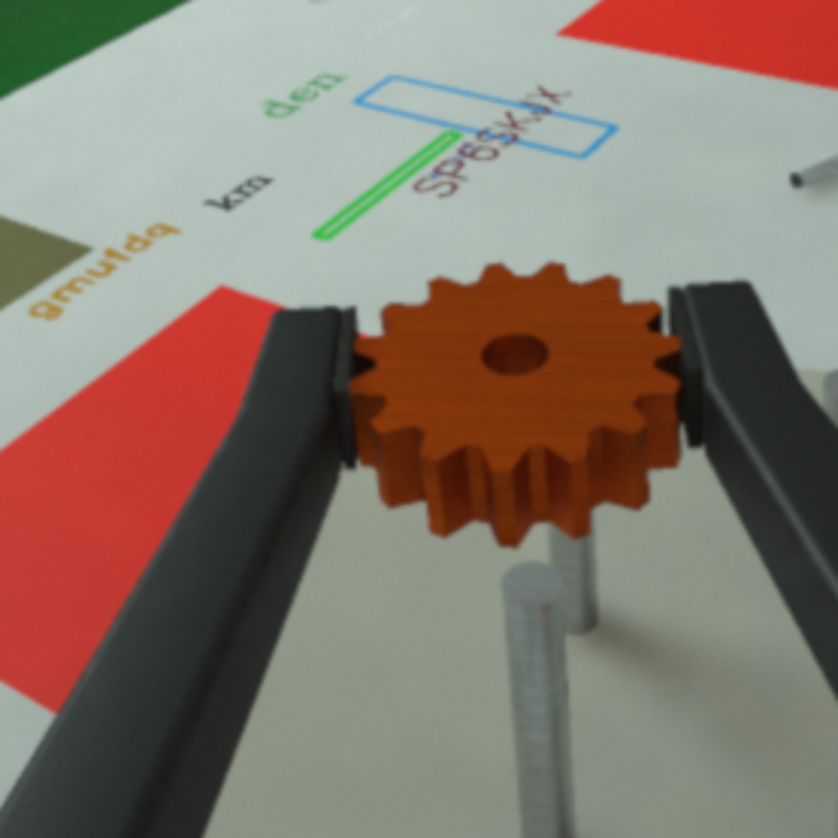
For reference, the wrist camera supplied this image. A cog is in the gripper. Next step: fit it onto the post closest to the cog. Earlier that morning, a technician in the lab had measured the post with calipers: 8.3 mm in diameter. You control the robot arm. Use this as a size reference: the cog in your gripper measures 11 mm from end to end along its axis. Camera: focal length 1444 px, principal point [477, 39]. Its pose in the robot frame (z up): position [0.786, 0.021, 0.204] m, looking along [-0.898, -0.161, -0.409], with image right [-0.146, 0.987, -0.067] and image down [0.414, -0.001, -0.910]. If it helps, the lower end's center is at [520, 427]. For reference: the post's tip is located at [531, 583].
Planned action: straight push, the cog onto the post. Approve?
Yes. It's lined up and straight, so slide it straight on.
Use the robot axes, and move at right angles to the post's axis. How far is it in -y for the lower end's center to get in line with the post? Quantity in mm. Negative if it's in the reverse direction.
0
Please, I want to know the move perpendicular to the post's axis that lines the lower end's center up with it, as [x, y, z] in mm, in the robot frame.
[0.0, 0.0, 0.0]
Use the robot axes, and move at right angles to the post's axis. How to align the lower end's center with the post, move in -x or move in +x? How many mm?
0 mm
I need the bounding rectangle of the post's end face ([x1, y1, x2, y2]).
[501, 560, 562, 607]
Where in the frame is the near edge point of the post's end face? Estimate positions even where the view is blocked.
[533, 607]
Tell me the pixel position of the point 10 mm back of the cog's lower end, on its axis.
[515, 363]
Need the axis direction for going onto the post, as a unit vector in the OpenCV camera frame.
[0.07, 0.91, 0.41]
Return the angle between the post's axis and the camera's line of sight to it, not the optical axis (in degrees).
45.1°
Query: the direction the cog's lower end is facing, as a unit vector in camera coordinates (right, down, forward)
[0.08, 0.91, 0.41]
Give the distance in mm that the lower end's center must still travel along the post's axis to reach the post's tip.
26 mm
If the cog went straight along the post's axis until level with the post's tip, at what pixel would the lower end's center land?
[531, 583]
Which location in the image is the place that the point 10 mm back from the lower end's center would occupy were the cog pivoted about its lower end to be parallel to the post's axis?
[516, 363]
